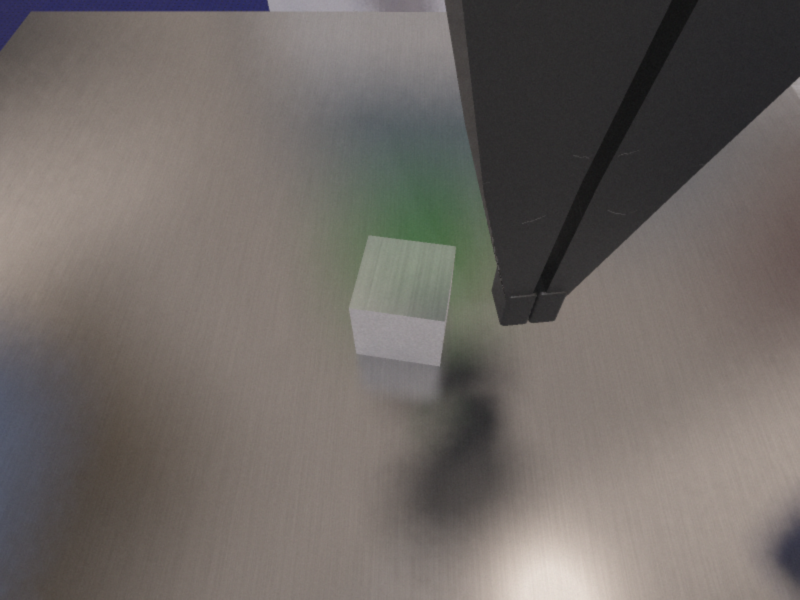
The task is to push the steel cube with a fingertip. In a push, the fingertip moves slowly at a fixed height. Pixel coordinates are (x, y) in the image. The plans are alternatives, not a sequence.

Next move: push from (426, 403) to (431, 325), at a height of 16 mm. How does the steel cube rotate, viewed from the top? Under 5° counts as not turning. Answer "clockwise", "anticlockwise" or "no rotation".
anticlockwise

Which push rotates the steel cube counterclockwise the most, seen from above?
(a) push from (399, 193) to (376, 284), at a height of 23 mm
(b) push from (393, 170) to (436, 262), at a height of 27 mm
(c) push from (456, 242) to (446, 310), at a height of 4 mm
(a)

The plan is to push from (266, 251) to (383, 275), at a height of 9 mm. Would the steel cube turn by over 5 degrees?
Yes

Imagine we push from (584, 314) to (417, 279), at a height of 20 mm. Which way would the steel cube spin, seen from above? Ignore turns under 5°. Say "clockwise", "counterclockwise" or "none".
counterclockwise

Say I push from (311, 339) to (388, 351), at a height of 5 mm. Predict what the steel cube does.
It slides, and turns counterclockwise by about 45° (seen from above).

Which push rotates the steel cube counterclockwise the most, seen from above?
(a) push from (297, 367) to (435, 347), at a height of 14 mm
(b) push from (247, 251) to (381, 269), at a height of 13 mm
(a)
